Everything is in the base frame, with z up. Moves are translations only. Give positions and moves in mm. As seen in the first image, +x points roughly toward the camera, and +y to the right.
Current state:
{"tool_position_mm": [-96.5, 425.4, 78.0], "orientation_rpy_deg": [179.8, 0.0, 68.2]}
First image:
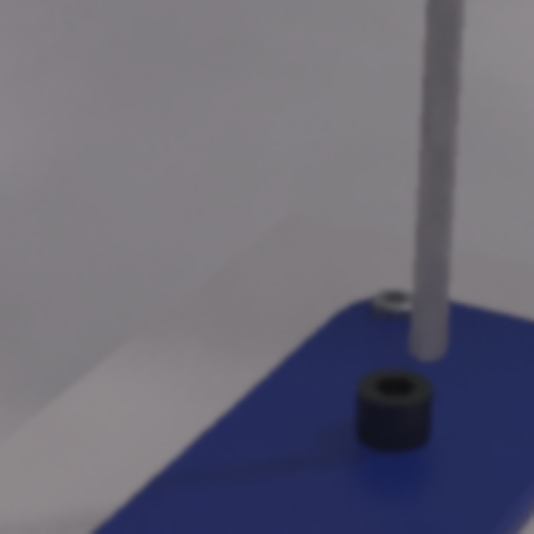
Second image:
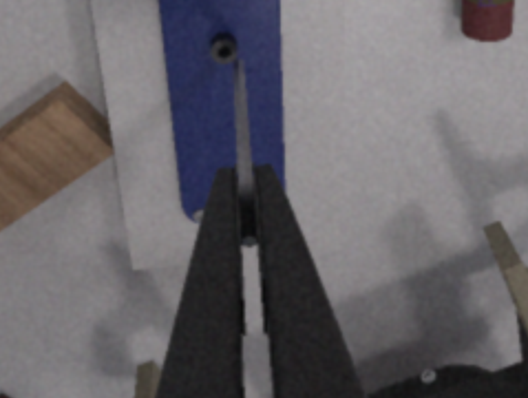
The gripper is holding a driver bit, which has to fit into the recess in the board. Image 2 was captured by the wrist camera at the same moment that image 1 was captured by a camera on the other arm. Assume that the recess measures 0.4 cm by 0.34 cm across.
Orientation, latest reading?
[179.8, 0.0, 68.2]
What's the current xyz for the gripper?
[-96.5, 425.4, 78.0]
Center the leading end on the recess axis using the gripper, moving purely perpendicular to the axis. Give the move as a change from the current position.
[-1.9, -2.7, 0.0]
